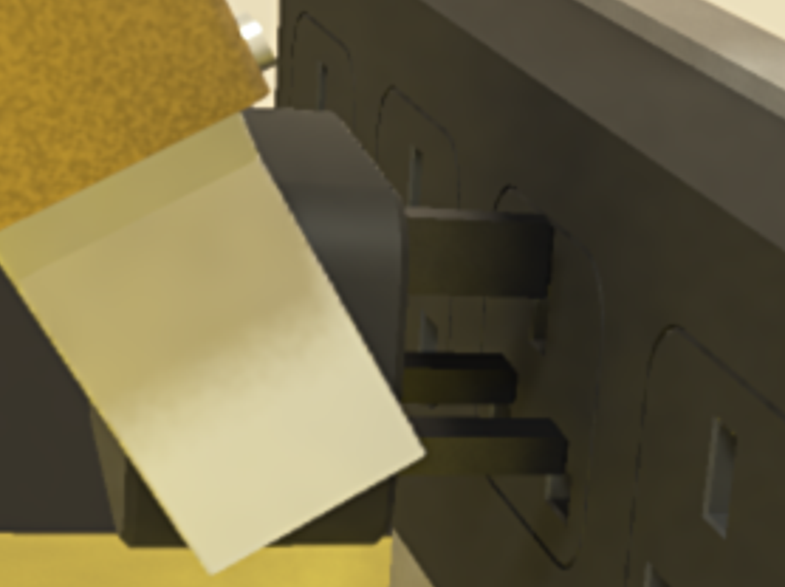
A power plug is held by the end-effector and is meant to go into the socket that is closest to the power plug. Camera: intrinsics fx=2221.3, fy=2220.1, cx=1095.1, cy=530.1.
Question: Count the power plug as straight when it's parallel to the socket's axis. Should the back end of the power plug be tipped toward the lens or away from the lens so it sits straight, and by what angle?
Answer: Toward the lens, 3°
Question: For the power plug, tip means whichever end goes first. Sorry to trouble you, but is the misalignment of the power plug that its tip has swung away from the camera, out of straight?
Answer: No
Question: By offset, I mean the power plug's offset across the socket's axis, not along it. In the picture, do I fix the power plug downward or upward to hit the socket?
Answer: Fix it downward in the picture.
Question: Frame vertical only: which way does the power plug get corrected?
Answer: Toward the bottom
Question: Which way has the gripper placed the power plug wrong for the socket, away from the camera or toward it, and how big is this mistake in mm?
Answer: Toward the camera, 10 mm.
